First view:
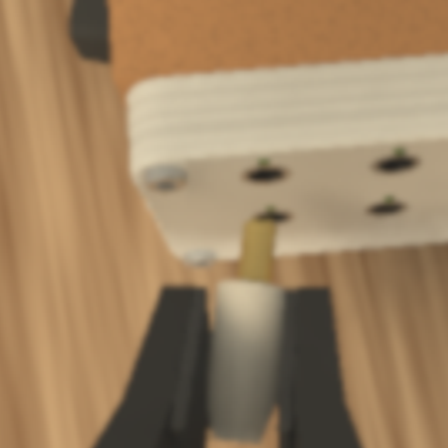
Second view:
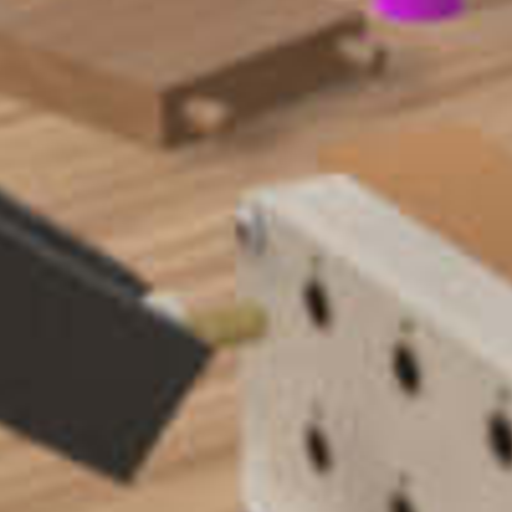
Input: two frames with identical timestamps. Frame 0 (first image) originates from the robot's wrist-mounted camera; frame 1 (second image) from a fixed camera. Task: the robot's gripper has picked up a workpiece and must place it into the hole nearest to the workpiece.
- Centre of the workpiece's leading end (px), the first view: (260, 220)
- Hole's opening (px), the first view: (265, 174)
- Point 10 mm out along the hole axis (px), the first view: (270, 235)
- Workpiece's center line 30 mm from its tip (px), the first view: (240, 409)
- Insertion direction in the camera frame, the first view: [-0.08, -0.98, 0.18]
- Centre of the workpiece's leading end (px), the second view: (263, 319)
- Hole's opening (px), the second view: (317, 304)
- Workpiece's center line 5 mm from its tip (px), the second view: (226, 327)
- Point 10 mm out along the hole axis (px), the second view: (249, 321)
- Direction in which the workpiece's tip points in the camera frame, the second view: [0.90, -0.28, 0.32]
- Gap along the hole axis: 7.2 mm
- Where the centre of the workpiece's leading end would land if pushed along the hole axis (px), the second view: (312, 307)
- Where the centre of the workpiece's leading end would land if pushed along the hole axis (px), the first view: (257, 177)

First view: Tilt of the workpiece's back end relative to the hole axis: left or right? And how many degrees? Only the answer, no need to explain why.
Left, 10.3 degrees

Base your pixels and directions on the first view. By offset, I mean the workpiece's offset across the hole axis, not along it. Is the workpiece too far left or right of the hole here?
left

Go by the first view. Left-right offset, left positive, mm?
1.3 mm

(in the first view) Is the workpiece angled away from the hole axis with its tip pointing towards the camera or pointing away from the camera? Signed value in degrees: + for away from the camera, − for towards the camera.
-4.7

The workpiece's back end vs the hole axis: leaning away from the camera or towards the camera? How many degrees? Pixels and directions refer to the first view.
Away, 4.7 degrees
